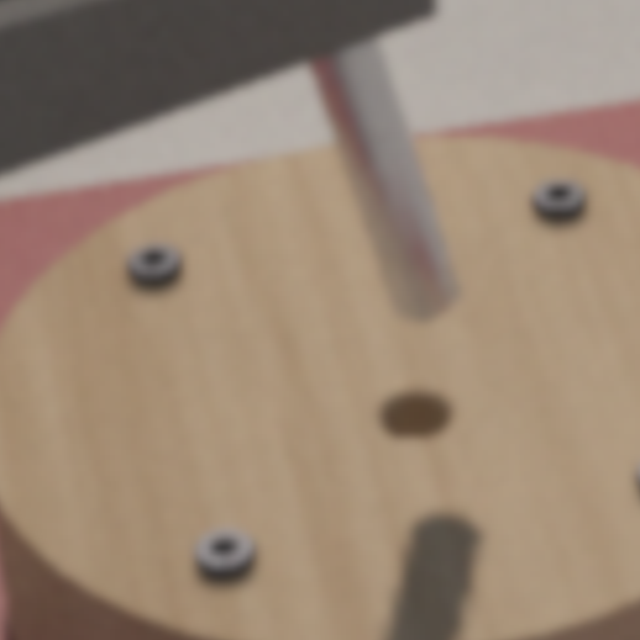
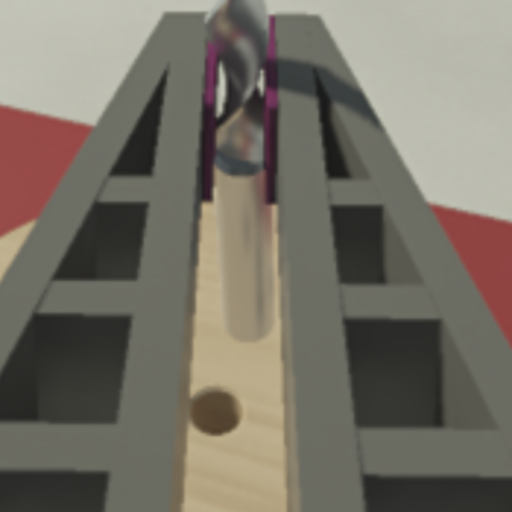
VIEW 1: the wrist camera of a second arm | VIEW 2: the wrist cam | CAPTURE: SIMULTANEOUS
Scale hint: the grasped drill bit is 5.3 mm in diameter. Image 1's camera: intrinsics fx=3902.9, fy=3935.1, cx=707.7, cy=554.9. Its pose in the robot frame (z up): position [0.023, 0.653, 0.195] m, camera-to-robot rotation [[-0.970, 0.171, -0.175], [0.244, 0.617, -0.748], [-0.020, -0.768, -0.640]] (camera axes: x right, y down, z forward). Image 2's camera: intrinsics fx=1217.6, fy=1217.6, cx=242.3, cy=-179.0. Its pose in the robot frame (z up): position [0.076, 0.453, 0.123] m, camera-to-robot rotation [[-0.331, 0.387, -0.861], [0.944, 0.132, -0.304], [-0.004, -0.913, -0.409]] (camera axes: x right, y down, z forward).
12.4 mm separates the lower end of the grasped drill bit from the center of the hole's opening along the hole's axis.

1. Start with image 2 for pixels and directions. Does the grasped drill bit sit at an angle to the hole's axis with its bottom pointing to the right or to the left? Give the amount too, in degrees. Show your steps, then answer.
Bottom at (248, 321)
30 mm back along its center line: (240, 122)
If it were straight, that would be at (248, 74)
The difference has a component of 9.0 px to the left
At about 11.33 px/mm, that's 9.0 / 11.33 = 0.8 mm
Its back end leans asin(0.8 / 30) = 2° that way, so its bottom points to the right
So: Right, 2°
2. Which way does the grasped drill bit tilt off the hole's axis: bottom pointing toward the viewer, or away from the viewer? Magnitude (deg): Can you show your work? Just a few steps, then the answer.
If it were straight, the grasped drill bit would be seen about 44° from end-on
It's seen about 32° from end-on
Its back end leans 44 - 32 = 12° toward the viewer, so its bottom points away from the viewer
So: Away, 12°
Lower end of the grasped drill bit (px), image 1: (428, 301)
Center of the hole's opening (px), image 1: (415, 414)
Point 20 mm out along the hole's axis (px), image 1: (396, 193)
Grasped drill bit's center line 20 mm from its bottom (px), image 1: (356, 88)
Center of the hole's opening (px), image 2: (216, 410)
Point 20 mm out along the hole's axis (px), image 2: (214, 264)
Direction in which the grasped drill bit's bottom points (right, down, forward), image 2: [0.03, 0.81, 0.58]
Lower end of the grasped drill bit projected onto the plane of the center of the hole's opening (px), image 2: (249, 409)
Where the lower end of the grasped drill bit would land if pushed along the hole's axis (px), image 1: (438, 436)
